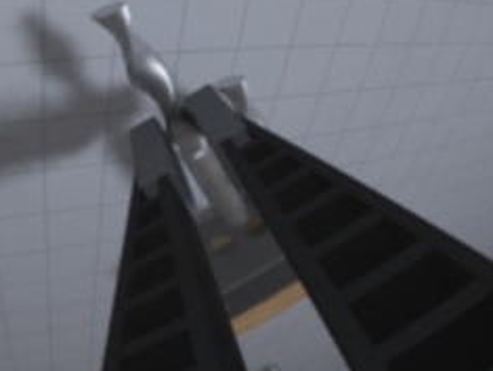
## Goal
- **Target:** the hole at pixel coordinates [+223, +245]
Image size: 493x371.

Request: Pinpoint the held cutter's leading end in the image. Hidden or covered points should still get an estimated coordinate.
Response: (234, 216)

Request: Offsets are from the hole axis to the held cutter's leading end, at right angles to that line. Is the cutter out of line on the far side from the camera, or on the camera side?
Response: On the camera side, 4.2 mm.

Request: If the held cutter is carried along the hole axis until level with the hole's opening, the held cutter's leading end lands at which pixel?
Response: (248, 239)

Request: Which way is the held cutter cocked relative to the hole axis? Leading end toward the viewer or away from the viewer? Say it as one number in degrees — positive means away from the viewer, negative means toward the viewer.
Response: 0

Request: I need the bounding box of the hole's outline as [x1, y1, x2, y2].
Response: [210, 233, 236, 257]
